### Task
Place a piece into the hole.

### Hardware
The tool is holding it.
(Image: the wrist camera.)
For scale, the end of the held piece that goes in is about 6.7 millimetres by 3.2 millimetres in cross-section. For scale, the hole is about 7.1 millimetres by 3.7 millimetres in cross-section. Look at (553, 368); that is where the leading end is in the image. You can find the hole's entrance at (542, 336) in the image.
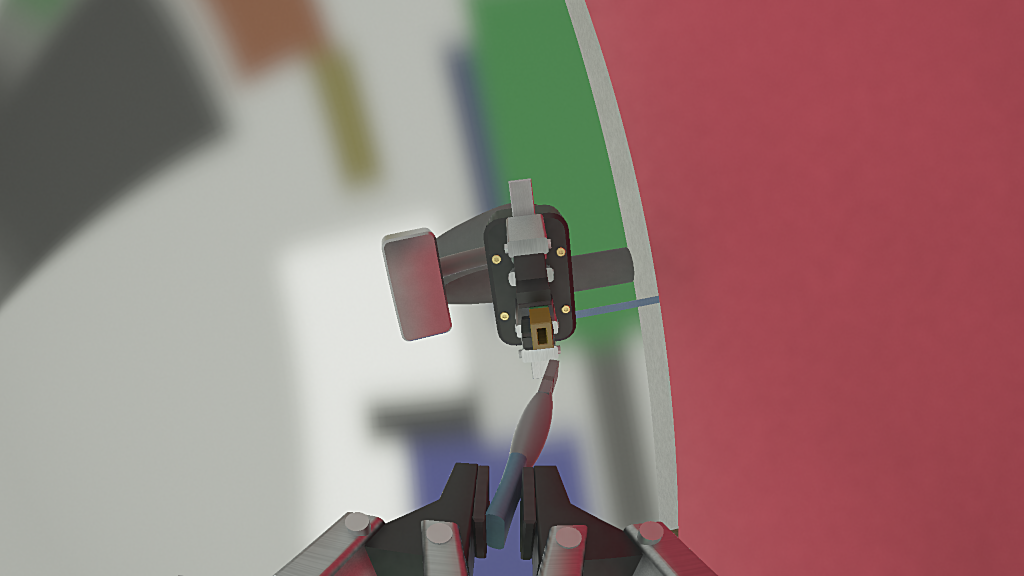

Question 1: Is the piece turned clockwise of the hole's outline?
Yes.
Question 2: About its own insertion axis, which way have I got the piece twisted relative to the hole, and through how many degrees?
Clockwise, through 9 degrees.
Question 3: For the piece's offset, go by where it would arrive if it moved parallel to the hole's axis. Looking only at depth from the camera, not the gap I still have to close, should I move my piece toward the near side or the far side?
Toward the far side.
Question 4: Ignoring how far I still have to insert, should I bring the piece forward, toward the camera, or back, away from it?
I should bring it back.
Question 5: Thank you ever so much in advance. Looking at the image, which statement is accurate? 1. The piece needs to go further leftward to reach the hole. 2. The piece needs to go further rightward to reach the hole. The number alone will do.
1
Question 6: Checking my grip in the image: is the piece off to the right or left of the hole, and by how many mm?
Right, 2.4 mm
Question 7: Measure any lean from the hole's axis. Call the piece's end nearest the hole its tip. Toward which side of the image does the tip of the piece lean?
Right
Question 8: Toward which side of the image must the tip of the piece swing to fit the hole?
Left
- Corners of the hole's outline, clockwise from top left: (536, 329), (546, 328), (547, 343), (538, 344)
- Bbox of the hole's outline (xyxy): [536, 328, 547, 344]
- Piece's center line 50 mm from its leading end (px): (512, 485)
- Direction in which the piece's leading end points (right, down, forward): [0.26, -0.35, 0.90]
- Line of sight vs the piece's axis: 34°
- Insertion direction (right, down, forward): [-0.01, -0.32, 0.95]
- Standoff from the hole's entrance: 32.3 mm
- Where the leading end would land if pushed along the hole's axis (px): (546, 326)
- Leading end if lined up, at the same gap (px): (548, 379)
